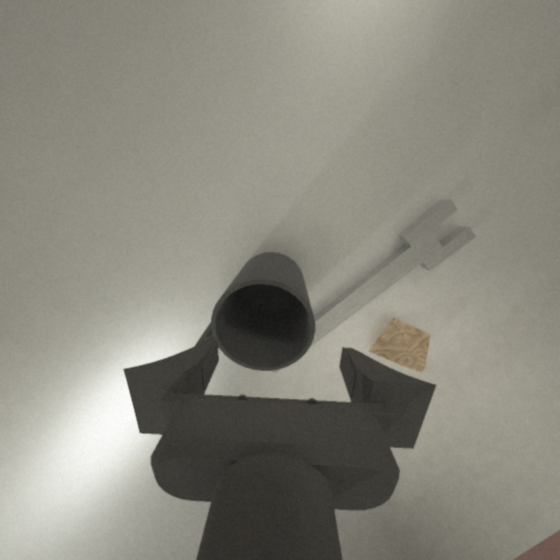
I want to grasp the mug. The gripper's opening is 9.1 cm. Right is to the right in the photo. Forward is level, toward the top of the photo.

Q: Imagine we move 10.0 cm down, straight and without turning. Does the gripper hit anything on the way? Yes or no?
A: Yes

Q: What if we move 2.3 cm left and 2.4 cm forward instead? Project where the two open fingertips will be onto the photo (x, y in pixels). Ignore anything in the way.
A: [183, 322] and [310, 328]

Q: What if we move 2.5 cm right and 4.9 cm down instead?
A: [259, 318] and [353, 323]

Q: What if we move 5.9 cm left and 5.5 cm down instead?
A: [177, 314] and [267, 318]

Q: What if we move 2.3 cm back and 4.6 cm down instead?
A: [234, 340] and [326, 344]

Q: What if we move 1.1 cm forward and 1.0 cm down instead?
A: [221, 331] and [338, 336]

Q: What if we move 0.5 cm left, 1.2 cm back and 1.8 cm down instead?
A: [220, 348] and [327, 353]

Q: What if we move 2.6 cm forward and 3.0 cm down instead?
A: [226, 301] and [334, 306]

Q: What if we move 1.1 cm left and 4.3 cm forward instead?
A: [197, 297] and [330, 303]
